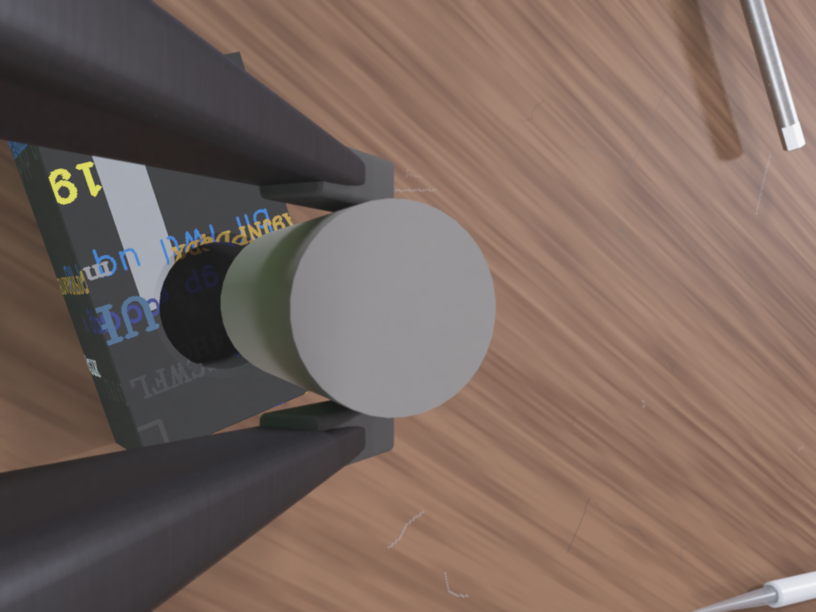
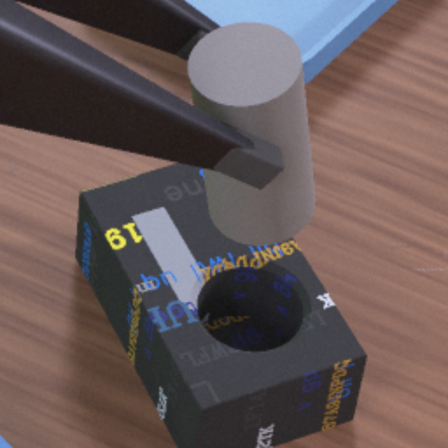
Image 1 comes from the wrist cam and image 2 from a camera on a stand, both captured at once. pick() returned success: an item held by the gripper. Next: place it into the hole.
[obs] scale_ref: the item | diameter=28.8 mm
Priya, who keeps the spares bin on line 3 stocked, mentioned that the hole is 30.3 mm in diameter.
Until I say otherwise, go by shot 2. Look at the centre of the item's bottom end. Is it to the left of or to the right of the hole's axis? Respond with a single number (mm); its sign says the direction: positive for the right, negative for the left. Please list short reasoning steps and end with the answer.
Tip at (261, 203), hole at (250, 304)
Gap along the axis ≈ 42.4 mm
Pushed straight in, it lands at (246, 302)
Its miss has a component of 4.3 px to the left
Scale that way ≈ 3.57 px/mm
Offset = 4.3 / 3.57 = 1.2 mm
Answer: -1.2
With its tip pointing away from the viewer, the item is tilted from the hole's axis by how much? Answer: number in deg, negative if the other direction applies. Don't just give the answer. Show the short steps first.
If it were straight, the item would be seen about 42° from end-on
It's seen about 39° from end-on
Its tail end leans 42 - 39 = 3° toward the viewer, so its tip points away from the viewer
Answer: 3
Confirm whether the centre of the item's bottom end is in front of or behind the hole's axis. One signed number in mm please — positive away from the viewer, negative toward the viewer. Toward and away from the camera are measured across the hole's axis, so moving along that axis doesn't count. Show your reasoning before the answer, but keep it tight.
Shot 2: tip at (261, 203), hole at (250, 304)
Shot 1: tip at (296, 302), hole at (226, 305)
Let g be the gap along the axis, d the offset away from shot 2's camera, and s the offset to the right in shot 2
s ≈ -1.2 mm
In shot 2 it looks 27.0 mm out along the axis: 0.63 g + 0.78 d = 27.0
In shot 1 it looks -0.7 mm across the axis (down is positive): -0.97 d + 0.24 s = -0.7
Solving: g = 42.3 mm, d = 0.4 mm
Answer: 0.4
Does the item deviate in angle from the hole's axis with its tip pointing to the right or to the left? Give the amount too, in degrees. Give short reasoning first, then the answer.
Tip at (261, 203)
50 mm back along its center line: (246, 77)
If it were straight, that would be at (281, 73)
The difference has a component of 34.3 px to the left
At about 3.97 px/mm, that's 34.3 / 3.97 = 8.6 mm
Its tail end leans asin(8.6 / 50) = 10° that way, so its tip points to the right
Answer: Right, 10 deg
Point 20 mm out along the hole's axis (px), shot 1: (257, 305)
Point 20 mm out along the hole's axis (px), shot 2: (257, 258)
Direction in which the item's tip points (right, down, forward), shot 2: [0.15, 0.70, 0.70]
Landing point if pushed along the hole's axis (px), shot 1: (221, 302)
